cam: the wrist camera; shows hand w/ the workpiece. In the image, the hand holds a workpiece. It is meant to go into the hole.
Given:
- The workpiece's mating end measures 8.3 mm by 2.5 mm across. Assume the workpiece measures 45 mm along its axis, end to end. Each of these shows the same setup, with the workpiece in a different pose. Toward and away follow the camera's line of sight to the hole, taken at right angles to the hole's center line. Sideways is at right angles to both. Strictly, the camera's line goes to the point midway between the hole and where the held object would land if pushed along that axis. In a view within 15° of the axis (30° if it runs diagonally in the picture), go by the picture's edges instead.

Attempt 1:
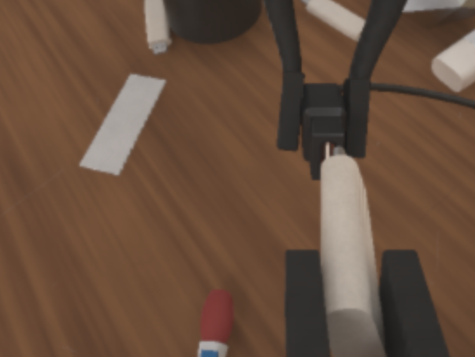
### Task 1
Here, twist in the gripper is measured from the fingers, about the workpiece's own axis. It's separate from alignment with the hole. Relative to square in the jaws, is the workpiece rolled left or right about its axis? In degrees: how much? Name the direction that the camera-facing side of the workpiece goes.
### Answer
left, 18°
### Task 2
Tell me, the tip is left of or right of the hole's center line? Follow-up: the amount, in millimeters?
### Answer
right, 3.2 mm
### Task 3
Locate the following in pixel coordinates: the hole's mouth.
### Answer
[327, 158]

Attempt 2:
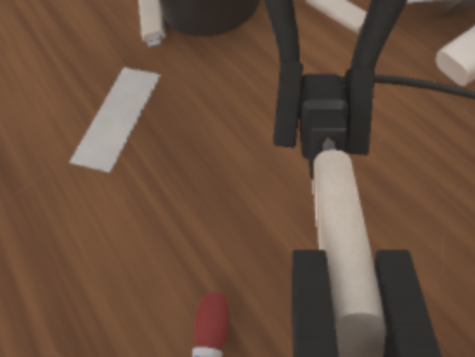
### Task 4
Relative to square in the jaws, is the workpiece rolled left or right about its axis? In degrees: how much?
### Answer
0°
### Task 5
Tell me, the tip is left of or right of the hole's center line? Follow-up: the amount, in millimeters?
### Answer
0.0 mm
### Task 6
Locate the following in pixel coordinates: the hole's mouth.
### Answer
[328, 155]

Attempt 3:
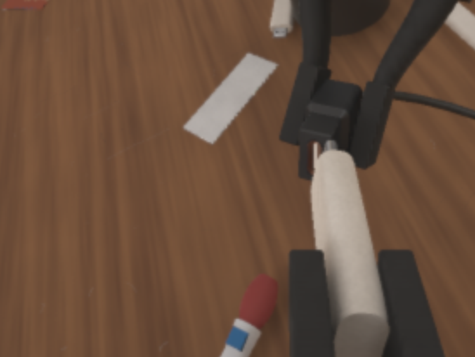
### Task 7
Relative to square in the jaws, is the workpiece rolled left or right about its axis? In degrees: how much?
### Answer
right, 9°
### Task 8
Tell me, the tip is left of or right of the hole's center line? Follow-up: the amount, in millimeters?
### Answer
right, 2.4 mm
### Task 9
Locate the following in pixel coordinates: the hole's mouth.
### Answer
[314, 158]

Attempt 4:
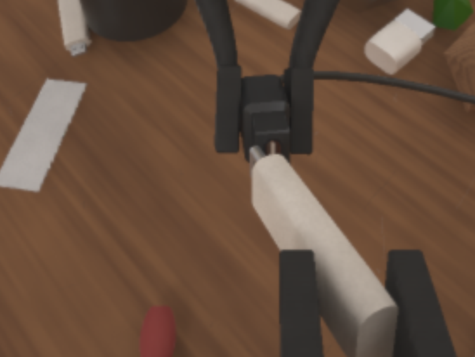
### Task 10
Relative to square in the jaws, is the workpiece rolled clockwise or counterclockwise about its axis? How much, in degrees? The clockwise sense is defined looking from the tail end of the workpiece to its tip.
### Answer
0°
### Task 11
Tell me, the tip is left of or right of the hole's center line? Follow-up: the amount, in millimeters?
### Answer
left, 4.1 mm
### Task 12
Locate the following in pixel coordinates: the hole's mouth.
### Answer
[273, 158]

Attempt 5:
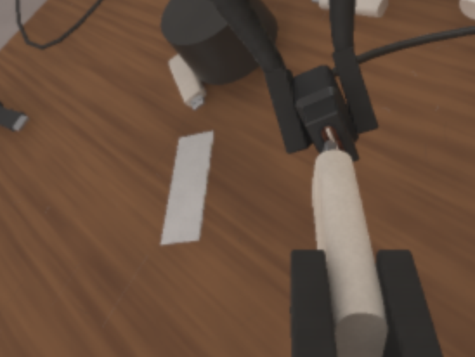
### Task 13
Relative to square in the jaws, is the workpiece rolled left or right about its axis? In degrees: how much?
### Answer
right, 5°
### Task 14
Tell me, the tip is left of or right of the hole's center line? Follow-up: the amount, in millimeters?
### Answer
left, 1.8 mm
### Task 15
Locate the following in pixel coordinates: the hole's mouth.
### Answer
[333, 143]

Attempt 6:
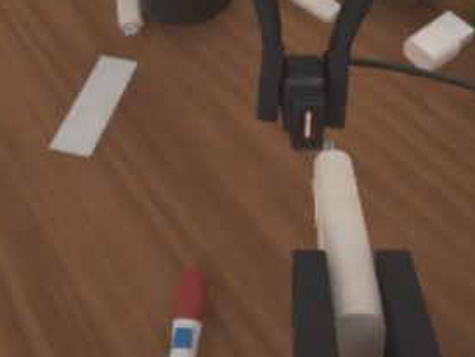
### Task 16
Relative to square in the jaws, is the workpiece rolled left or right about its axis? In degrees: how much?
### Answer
0°
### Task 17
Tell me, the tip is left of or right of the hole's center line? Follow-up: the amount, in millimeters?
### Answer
right, 3.1 mm
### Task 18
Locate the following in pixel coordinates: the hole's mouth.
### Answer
[308, 127]

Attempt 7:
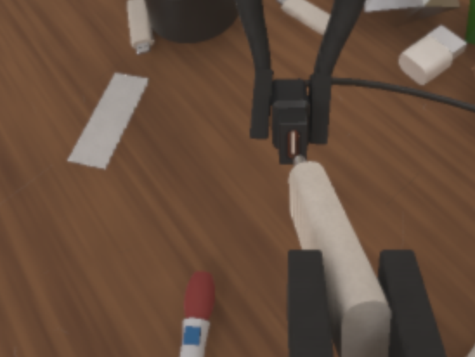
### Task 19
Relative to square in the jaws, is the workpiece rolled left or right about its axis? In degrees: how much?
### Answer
left, 1°
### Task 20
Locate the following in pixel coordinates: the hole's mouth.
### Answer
[293, 144]
